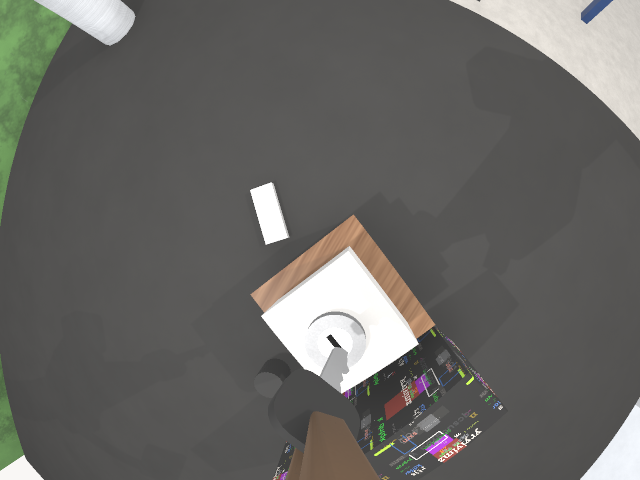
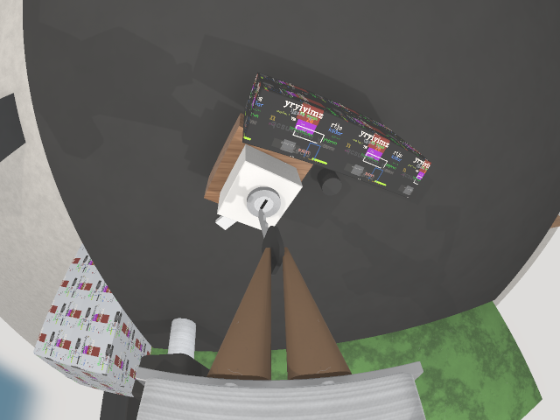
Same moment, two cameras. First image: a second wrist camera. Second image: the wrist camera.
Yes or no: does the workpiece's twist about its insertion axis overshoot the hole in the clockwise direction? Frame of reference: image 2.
No

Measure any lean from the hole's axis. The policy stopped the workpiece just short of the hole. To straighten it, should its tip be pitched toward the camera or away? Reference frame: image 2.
Its tip should be pitched away from the camera.

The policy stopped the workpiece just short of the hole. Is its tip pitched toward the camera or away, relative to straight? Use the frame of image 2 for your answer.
Its tip is pitched toward the camera.

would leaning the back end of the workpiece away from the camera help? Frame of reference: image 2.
no

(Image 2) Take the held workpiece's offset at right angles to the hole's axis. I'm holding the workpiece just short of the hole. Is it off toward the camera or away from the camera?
It's off toward the camera.

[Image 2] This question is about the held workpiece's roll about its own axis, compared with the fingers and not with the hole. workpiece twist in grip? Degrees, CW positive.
+19°

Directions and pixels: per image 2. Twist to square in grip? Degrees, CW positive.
-19°

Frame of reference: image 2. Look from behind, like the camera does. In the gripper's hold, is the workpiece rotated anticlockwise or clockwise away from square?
It's rotated clockwise by 19 degrees.

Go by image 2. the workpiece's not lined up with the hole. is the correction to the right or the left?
to the right

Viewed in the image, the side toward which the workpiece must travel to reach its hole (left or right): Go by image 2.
Right

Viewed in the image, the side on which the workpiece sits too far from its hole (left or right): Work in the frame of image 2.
Left

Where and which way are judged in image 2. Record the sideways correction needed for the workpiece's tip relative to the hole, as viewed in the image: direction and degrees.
Right, 8°
